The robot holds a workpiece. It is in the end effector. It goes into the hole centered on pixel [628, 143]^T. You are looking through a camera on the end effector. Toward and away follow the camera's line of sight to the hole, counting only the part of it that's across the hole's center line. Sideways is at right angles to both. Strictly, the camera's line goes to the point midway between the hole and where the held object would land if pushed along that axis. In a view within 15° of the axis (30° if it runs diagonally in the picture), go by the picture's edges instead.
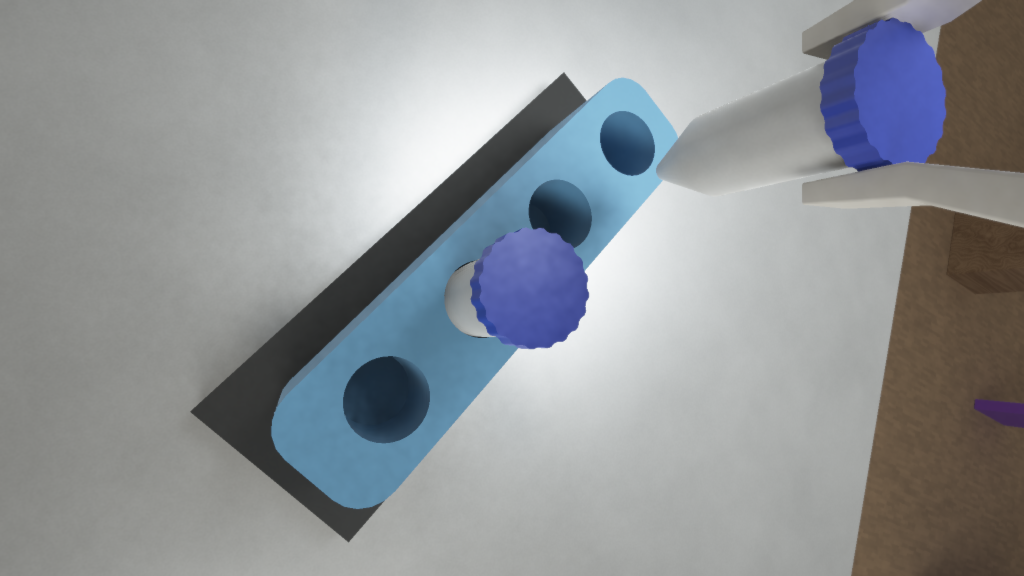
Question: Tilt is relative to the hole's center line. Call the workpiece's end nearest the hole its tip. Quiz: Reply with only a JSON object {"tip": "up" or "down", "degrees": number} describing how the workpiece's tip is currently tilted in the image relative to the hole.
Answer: {"tip": "up", "degrees": 4}

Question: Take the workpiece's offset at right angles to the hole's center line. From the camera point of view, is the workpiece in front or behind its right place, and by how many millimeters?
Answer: In front, 8.8 mm

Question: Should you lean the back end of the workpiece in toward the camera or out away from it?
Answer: away

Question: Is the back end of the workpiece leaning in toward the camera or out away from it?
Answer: toward

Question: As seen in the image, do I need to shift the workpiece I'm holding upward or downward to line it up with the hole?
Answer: upward
